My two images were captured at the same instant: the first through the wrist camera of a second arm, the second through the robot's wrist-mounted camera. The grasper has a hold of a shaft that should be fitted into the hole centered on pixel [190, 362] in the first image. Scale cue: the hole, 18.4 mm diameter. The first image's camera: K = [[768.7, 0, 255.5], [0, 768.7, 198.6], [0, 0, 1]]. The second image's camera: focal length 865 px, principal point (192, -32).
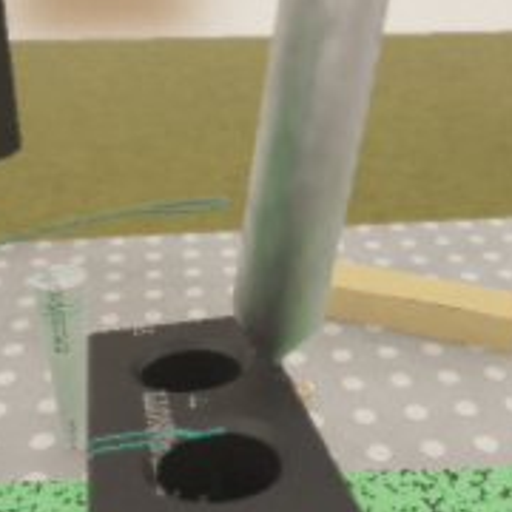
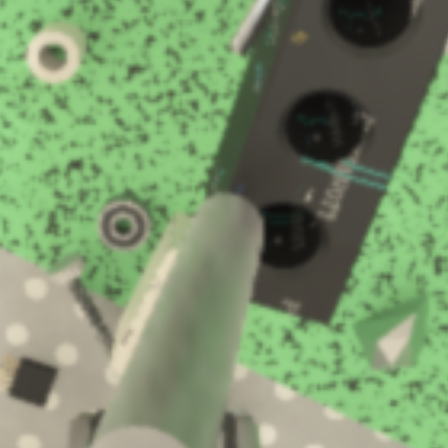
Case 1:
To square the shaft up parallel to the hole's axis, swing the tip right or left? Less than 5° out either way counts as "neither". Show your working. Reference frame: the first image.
Tip at (268, 358)
50 mm back along its center line: (316, 92)
If it were straight, that would be at (257, 81)
The difference has a component of 53.6 px right
At about 6.19 px/mm, that's 53.6 / 6.19 = 8.7 mm
Its tail end leans asin(8.7 / 50) = 10° that way, so its tip points left
=> Right
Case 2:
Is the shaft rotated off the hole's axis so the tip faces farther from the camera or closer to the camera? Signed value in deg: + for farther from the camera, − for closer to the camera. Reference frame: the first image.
9
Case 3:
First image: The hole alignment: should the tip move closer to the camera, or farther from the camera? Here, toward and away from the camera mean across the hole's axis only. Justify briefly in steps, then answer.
The first image: tip at (268, 358), hole at (190, 362)
The second image: tip at (232, 213), hole at (283, 241)
Let g be the gap along the axis, d the offset away from the first image's camera, and s the offset to the right in the first image
s ≈ 14.3 mm
In the first image it looks -0.4 mm out along the axis: 0.9 g + 0.44 d - 0.02 s = -0.4
In the second image it looks -11.8 mm across the axis (right is positive): -0.49 d - 0.87 s = -11.8
Solving: g = 0.5 mm, d = -1.3 mm
=> Farther
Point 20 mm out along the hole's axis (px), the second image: (285, 295)
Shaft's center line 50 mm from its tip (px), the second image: (200, 311)
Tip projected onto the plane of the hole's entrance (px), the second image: (232, 212)
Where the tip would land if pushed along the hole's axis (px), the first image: (269, 361)
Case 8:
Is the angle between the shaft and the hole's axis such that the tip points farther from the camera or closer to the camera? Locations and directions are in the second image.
Farther
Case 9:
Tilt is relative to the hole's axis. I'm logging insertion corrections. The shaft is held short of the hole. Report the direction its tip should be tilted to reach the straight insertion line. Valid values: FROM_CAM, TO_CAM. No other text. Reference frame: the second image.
TO_CAM
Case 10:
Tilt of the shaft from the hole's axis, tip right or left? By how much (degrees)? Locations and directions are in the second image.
Right, 5°
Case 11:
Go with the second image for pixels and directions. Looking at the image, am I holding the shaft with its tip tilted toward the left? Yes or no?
No
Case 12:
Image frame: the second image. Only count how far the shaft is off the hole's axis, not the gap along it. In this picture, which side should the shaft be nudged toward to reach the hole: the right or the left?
It should be nudged toward the right.
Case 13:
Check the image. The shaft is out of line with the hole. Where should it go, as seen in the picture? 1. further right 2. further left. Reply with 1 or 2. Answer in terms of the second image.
1
